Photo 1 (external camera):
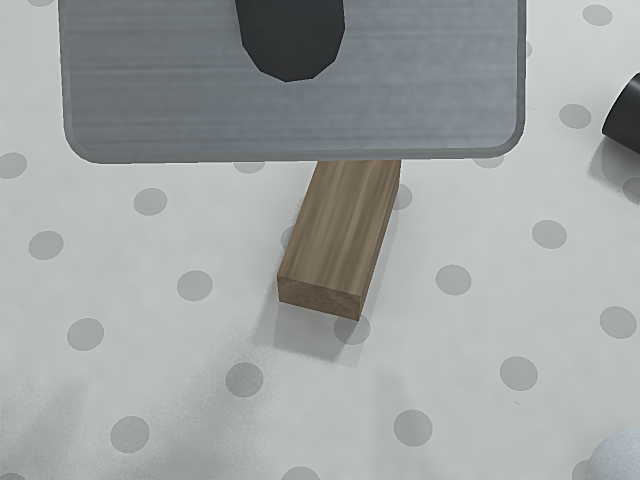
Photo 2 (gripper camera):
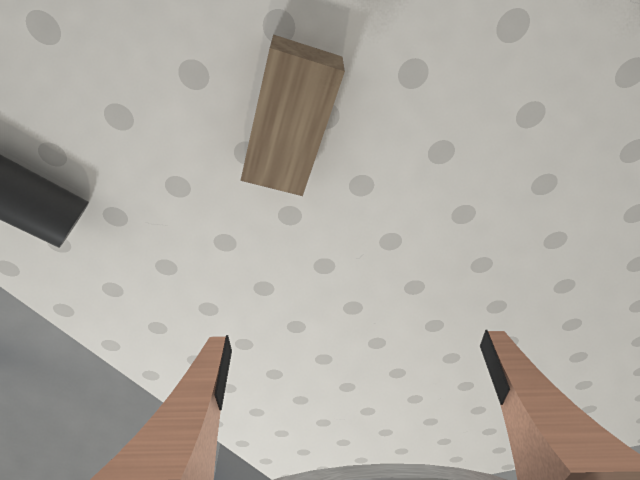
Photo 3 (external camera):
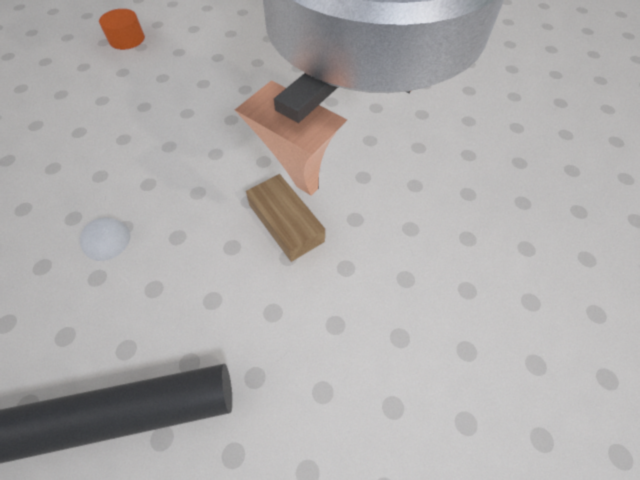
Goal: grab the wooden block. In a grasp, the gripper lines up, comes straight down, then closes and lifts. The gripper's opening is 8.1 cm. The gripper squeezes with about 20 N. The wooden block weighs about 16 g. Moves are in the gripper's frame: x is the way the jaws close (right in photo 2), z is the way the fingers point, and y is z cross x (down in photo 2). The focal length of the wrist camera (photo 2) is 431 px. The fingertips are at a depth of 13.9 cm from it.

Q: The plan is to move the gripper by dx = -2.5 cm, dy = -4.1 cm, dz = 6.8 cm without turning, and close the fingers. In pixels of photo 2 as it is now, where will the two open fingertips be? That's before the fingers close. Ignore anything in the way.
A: (175, 132) and (387, 127)

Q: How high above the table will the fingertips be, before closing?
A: 2.2 cm

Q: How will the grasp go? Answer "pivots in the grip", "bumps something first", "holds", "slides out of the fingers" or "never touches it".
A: never touches it

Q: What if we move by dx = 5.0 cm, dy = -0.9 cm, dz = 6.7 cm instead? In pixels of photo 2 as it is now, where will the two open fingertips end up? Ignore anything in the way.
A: (368, 198) and (559, 194)

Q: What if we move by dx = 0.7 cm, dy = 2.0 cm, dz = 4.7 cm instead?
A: (268, 282) and (454, 279)

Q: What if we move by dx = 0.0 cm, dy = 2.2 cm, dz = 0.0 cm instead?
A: (239, 380) and (468, 375)

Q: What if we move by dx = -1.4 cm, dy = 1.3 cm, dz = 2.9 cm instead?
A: (210, 302) and (417, 298)

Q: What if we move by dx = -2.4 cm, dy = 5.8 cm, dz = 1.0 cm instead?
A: (199, 408) and (389, 405)

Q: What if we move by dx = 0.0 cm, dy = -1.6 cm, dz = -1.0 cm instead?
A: (215, 338) and (505, 333)

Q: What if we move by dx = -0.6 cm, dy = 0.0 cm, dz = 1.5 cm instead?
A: (219, 306) and (451, 302)
